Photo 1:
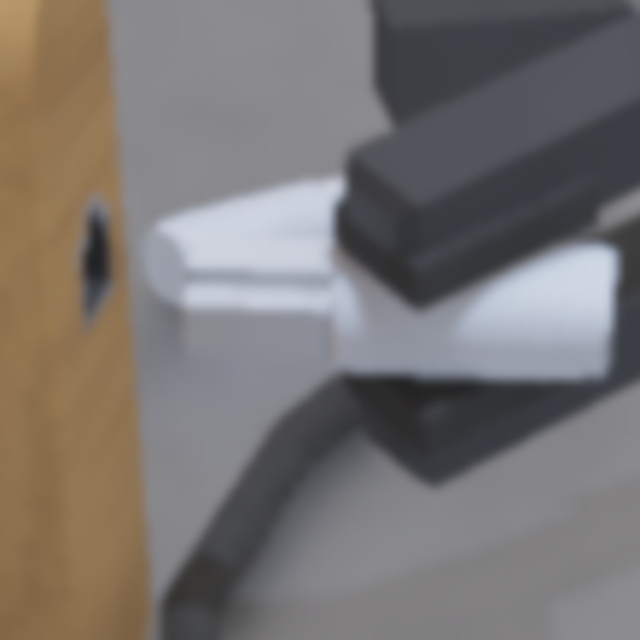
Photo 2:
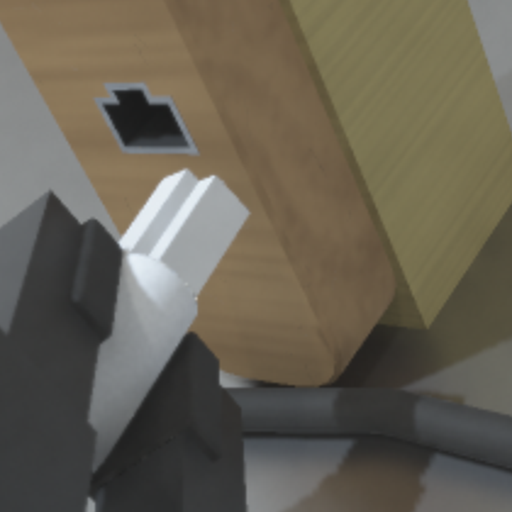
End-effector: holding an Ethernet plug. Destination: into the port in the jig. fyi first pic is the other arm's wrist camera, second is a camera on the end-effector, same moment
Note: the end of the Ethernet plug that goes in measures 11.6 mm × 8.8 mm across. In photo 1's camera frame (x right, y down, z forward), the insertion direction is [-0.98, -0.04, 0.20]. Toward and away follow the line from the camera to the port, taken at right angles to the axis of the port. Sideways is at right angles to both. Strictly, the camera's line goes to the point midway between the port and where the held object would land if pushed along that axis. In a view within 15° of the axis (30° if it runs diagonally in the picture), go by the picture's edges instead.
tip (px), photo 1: (190,294)
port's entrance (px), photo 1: (96,267)
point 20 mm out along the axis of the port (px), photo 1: (296,267)
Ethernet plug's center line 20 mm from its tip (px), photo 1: (384,302)
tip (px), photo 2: (205,203)
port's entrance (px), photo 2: (146,125)
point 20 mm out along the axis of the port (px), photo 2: (55,223)
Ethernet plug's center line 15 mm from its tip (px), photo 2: (148,288)
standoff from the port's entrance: 6.8 mm
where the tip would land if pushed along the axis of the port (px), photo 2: (233,169)
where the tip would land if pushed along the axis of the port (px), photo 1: (125,294)

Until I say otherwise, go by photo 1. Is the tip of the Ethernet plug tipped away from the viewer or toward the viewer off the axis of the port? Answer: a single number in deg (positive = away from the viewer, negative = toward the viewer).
-5

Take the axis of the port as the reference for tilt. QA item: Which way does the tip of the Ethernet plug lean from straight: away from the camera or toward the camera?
The tip leans 5° toward the camera.

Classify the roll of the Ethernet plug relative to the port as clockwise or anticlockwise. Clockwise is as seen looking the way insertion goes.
anticlockwise

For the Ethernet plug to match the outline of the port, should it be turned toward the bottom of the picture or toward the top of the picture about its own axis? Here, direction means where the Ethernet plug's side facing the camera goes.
up

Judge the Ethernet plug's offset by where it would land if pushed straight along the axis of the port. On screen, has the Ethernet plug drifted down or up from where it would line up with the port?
Down

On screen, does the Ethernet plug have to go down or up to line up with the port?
Up

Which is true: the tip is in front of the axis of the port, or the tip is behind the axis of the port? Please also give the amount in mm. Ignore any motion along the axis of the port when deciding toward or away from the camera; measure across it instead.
13.2 mm behind

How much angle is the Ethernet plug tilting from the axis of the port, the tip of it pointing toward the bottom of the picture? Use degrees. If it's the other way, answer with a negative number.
-2

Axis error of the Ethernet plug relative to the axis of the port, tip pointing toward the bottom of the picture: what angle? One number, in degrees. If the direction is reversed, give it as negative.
-2
